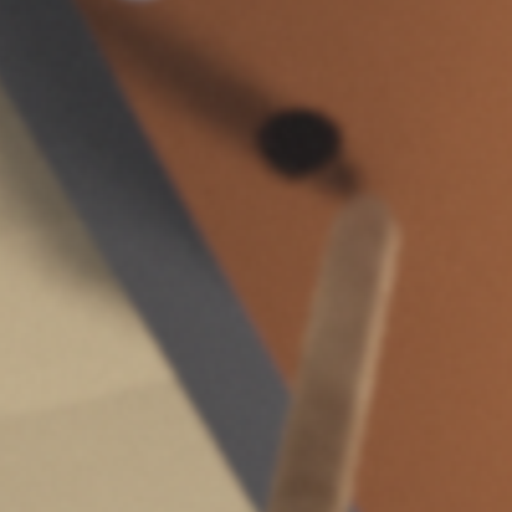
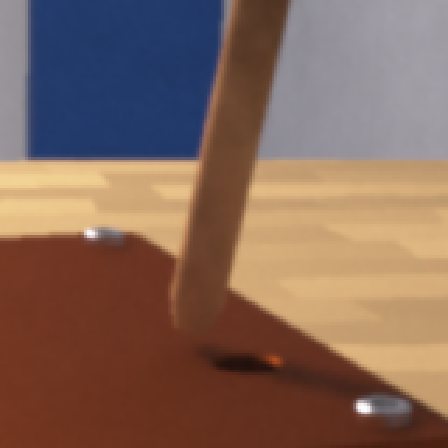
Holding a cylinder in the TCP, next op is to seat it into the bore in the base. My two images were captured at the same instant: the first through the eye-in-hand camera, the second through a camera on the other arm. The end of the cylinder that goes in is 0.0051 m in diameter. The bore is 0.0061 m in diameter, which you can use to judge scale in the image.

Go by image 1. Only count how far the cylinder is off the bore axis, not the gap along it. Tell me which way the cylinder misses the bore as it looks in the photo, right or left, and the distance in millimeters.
Right, 5 millimeters
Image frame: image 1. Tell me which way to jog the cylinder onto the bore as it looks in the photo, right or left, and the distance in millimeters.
Left, 5 millimeters
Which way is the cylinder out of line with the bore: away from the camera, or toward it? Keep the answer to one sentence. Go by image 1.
It is out of line away from the camera.
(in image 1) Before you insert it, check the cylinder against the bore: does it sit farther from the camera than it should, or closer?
Farther
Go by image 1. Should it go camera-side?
Yes.
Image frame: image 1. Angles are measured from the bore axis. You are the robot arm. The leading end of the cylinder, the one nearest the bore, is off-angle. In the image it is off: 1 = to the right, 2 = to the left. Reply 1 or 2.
1
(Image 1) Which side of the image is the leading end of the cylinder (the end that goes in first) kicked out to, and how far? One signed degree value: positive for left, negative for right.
-10°
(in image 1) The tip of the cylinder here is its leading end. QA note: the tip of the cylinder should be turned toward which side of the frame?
Left
